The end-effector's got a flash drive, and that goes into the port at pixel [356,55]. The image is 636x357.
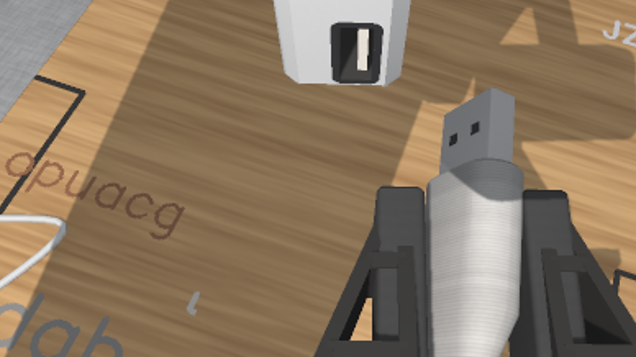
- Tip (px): (478, 105)
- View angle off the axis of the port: 55 degrees
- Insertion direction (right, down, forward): [0.01, -0.90, 0.43]

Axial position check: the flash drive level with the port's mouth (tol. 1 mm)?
Yes
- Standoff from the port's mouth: 0.8 mm
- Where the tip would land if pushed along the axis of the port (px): (478, 100)

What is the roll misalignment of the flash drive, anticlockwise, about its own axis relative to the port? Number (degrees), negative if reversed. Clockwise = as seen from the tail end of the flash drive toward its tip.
-28

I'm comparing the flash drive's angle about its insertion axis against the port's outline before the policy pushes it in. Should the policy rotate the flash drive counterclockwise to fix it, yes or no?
Yes.

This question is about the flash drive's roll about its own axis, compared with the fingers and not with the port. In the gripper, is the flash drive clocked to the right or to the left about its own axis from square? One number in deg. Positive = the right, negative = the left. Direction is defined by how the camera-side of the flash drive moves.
28

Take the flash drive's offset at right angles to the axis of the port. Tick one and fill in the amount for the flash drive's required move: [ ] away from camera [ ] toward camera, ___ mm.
Toward camera, 13.2 mm

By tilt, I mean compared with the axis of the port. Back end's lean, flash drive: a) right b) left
b

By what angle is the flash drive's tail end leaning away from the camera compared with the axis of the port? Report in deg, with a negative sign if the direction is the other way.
2

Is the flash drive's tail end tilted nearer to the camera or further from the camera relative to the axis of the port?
Further
